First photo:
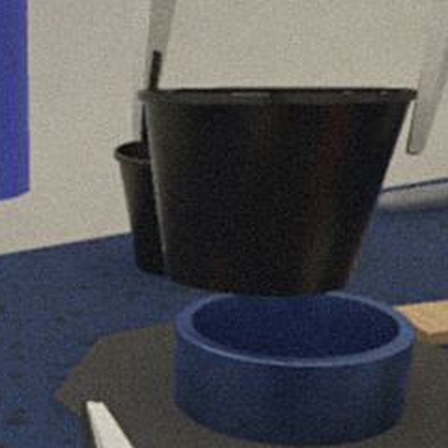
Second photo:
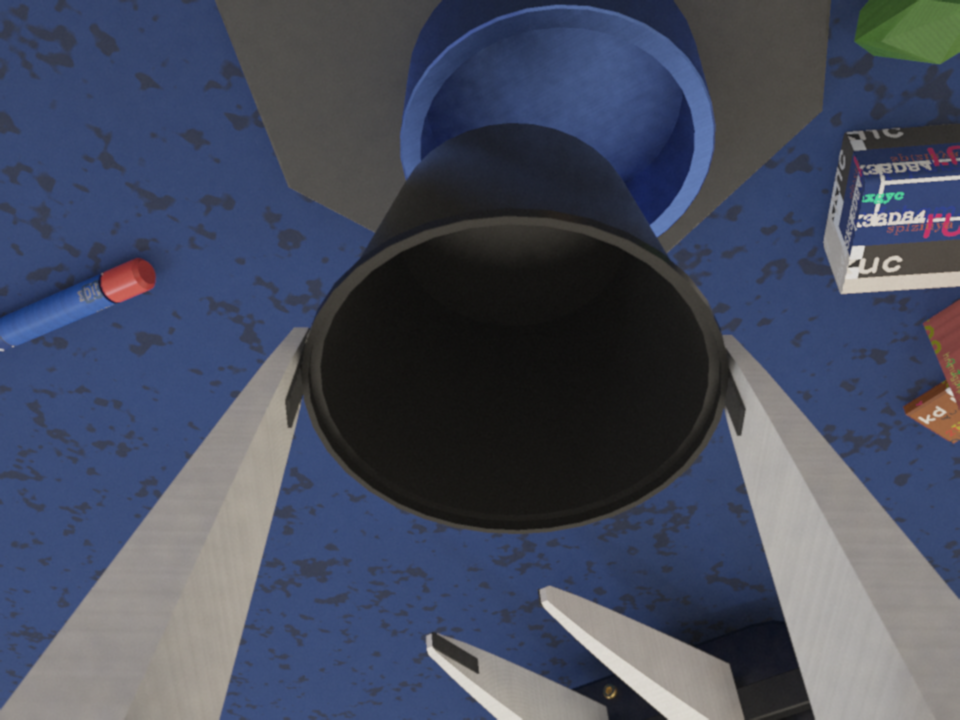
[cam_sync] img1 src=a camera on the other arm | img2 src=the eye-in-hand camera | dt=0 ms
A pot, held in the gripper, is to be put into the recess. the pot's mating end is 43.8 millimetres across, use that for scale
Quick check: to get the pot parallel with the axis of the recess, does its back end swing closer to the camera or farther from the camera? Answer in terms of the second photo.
farther

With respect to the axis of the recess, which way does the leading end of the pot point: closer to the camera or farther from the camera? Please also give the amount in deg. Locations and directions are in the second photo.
6° farther

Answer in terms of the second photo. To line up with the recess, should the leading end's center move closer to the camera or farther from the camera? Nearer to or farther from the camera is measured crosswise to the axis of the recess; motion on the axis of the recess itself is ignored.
closer

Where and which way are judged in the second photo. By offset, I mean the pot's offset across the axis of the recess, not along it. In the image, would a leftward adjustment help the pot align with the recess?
No

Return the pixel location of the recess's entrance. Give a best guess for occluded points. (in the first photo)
[292, 321]

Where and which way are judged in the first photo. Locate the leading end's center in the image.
[255, 277]

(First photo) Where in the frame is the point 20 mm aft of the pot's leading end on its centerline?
[263, 195]

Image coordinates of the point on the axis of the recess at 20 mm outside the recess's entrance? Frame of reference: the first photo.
[299, 245]

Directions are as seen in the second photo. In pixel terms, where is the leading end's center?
[513, 232]

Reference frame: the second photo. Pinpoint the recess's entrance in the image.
[556, 154]

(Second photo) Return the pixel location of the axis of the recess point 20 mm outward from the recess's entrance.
[560, 222]

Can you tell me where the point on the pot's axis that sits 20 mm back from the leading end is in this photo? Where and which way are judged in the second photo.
[513, 298]

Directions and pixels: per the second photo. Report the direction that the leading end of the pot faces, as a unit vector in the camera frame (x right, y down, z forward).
[0.03, -0.65, 0.76]

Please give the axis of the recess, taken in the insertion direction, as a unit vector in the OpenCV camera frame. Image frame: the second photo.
[0.02, -0.72, 0.69]

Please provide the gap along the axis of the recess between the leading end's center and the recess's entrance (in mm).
13

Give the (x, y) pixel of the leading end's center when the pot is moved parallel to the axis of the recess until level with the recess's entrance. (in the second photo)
[513, 189]

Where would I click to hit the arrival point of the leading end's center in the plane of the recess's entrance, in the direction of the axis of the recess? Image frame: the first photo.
[251, 327]

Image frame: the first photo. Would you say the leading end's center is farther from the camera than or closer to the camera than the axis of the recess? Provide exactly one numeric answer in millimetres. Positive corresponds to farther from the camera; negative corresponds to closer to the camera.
-5
